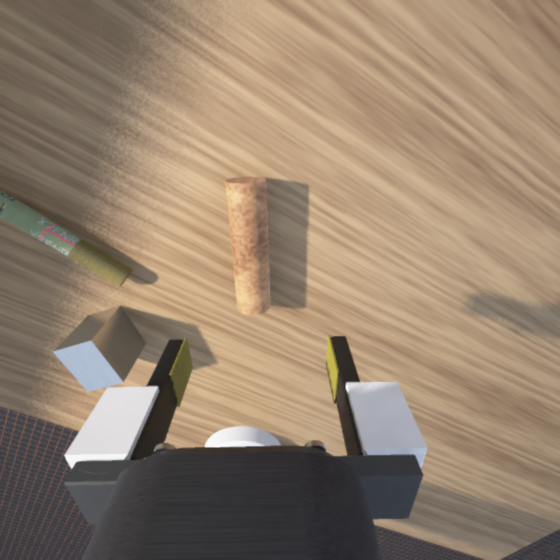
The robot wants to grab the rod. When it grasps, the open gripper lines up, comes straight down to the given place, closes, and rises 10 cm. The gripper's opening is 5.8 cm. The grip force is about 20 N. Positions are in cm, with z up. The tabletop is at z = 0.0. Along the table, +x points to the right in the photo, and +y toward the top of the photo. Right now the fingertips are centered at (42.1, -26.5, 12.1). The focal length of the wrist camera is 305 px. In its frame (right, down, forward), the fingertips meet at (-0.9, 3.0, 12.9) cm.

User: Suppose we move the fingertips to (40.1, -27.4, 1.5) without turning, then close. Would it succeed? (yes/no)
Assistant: yes

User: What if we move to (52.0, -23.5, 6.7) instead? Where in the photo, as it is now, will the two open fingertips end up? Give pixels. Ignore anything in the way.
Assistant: (391, 239) and (499, 237)

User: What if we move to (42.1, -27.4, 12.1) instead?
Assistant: (191, 367) and (324, 364)

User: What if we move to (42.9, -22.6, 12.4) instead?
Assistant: (193, 271) and (355, 268)

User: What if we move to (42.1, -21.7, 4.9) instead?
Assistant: (210, 198) and (314, 196)

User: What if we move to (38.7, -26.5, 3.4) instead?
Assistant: (172, 265) and (257, 264)

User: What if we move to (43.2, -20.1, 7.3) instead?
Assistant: (219, 175) and (343, 172)

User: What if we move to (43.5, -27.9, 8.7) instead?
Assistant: (233, 330) and (340, 328)

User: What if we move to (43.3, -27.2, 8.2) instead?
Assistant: (231, 312) and (337, 310)
